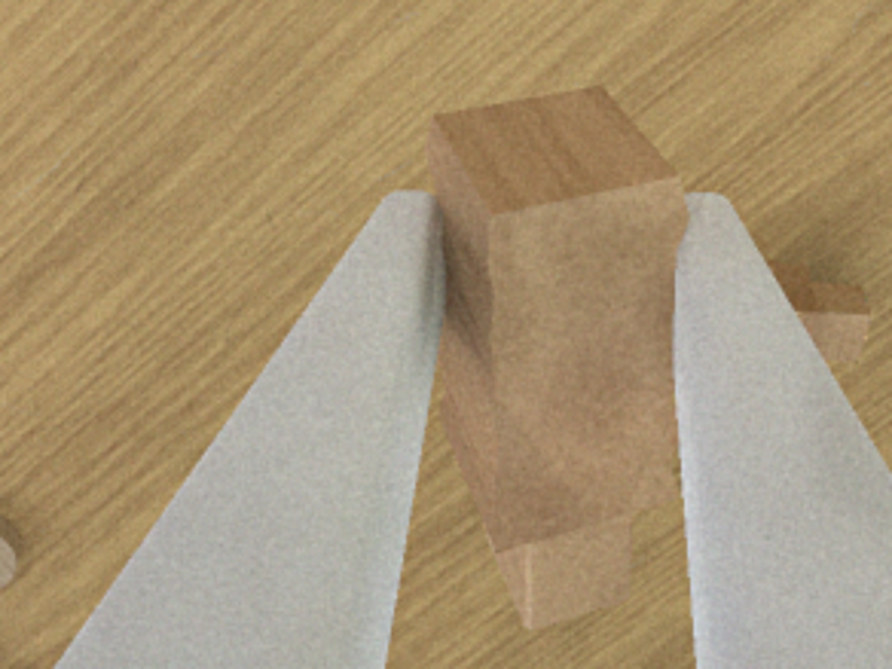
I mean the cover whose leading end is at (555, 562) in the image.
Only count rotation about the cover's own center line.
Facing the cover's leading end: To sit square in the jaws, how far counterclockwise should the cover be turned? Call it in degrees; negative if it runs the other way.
22
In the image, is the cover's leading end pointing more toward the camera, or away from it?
Away
